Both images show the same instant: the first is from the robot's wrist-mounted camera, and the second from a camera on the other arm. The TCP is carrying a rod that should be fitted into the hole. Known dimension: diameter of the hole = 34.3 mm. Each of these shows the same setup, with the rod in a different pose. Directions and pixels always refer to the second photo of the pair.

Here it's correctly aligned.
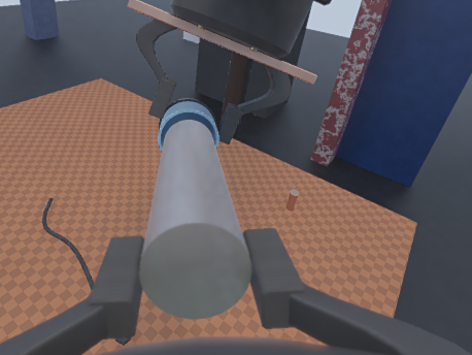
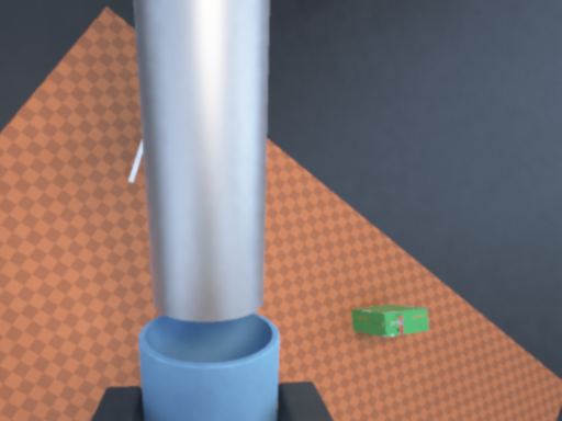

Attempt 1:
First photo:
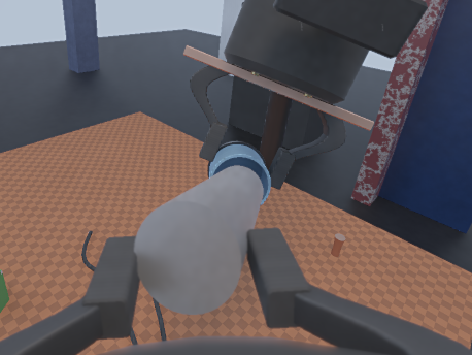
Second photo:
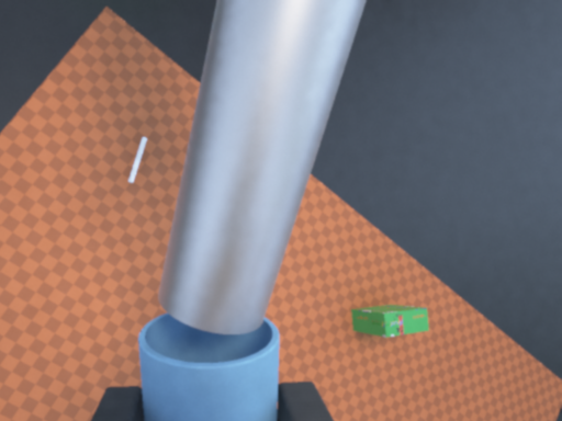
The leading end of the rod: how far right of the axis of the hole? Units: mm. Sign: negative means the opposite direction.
0.8
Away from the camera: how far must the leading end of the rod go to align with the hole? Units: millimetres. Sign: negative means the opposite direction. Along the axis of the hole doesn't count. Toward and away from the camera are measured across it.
-1.9
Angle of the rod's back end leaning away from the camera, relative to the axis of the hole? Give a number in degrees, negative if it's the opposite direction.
-5.8
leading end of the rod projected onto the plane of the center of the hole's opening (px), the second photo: [211, 327]

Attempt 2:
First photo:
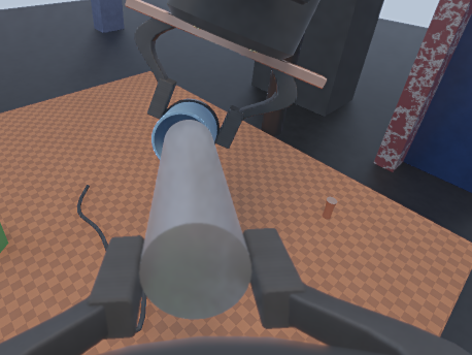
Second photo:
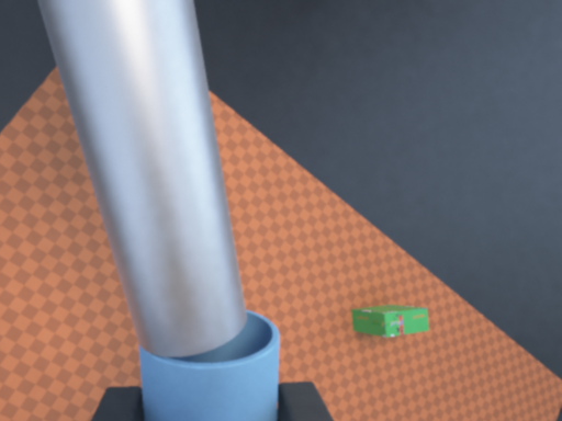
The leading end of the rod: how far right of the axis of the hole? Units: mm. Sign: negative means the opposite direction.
-4.4
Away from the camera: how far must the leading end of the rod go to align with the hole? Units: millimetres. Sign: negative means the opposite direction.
1.7
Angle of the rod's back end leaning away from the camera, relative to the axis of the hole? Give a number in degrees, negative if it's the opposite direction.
-5.0
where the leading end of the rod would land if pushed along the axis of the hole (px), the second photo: [192, 333]

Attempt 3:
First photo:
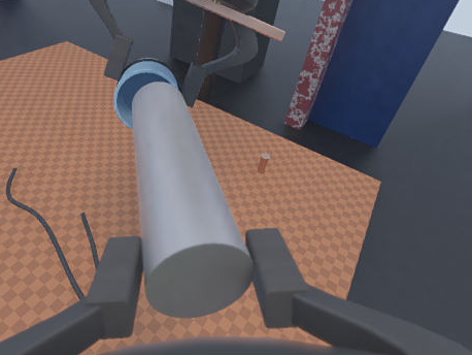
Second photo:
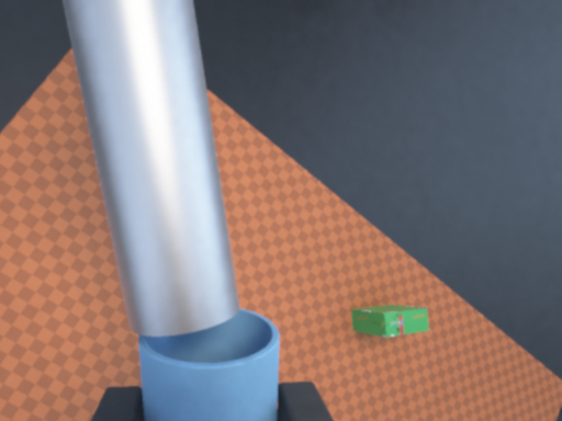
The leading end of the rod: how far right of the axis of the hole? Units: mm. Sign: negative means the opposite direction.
-6.2
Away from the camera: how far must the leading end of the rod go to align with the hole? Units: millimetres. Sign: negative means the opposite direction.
1.2
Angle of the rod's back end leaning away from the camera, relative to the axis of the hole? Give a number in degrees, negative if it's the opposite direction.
5.6
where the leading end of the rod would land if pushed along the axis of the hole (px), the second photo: [186, 333]

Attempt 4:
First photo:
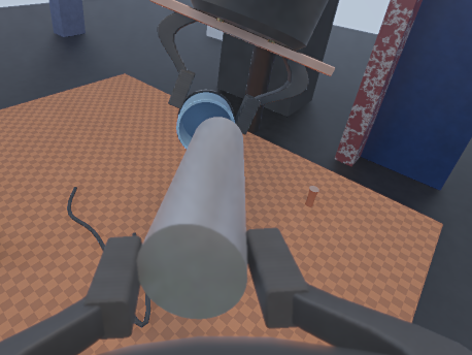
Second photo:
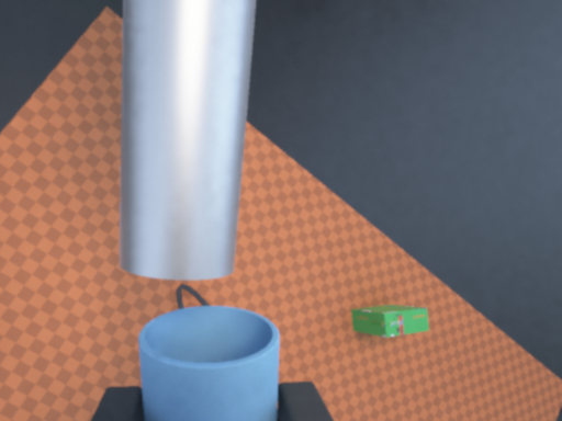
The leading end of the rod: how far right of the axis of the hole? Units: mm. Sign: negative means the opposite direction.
-7.7
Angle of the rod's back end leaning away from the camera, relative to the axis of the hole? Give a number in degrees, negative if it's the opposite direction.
2.4
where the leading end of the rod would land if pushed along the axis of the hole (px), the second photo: [180, 331]

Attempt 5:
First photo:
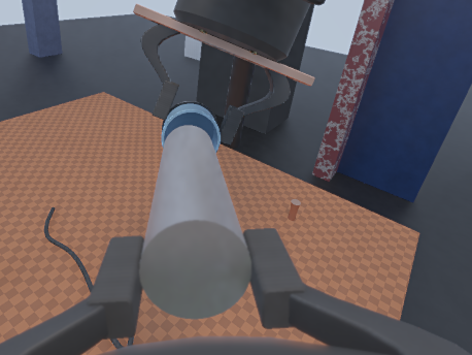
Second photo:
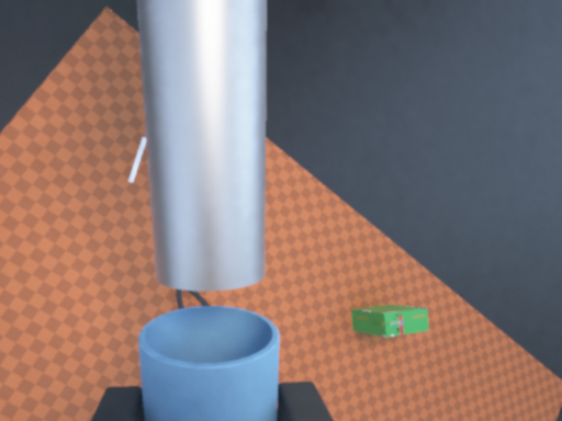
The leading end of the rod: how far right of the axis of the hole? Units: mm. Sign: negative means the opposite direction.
0.7
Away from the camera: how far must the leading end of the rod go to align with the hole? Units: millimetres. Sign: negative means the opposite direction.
-3.2
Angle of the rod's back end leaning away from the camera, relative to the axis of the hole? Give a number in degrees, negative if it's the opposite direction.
0.8
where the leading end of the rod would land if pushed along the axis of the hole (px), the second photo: [211, 325]
